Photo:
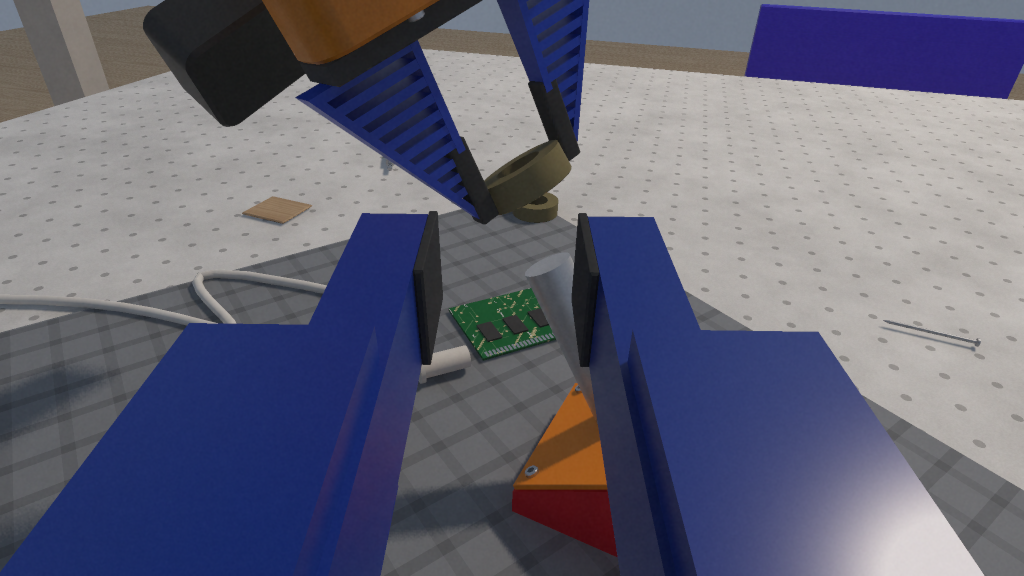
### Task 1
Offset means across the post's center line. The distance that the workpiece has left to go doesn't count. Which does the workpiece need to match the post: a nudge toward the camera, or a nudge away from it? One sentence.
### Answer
It needs a nudge toward the camera.

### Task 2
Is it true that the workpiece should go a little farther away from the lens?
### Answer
No

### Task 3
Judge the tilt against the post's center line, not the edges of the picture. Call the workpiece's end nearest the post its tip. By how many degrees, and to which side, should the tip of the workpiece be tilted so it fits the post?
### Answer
6° to the left

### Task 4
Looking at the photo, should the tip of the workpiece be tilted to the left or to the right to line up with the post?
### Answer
To the left.

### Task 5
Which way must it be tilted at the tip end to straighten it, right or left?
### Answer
left

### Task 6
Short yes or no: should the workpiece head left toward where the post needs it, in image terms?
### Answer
Yes

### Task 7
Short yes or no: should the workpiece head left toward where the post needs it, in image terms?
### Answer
Yes

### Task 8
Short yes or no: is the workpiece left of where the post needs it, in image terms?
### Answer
No

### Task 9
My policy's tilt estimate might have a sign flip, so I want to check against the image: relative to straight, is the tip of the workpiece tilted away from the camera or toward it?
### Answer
The tip is tilted away from the camera.
